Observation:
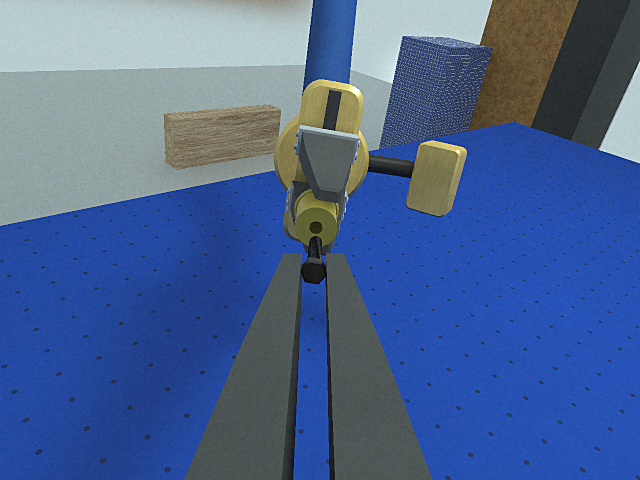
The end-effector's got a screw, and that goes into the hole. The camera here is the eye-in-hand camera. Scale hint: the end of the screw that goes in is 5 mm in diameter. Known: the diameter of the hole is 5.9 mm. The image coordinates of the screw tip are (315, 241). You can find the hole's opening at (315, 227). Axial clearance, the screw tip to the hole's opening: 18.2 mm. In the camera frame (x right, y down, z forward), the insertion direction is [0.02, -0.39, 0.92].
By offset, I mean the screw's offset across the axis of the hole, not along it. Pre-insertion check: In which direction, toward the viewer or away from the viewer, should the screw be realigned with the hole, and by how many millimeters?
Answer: Away from the viewer, 1 mm
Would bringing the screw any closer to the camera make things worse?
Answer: Yes
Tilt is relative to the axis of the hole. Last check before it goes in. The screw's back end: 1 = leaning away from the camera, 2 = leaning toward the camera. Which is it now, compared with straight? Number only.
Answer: 2
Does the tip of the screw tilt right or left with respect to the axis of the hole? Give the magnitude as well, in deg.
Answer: 0.6 deg right
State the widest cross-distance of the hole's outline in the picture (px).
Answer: 14
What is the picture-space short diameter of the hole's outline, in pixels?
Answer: 13
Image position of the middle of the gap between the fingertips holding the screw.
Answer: (313, 265)
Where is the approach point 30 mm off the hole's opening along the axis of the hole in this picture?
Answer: (314, 256)
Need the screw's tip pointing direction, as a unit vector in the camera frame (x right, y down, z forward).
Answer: [0.02, -0.30, 0.95]
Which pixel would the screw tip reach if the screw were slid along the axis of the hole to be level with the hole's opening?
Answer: (316, 225)
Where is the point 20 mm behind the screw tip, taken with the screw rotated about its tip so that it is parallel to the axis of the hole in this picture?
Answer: (314, 263)
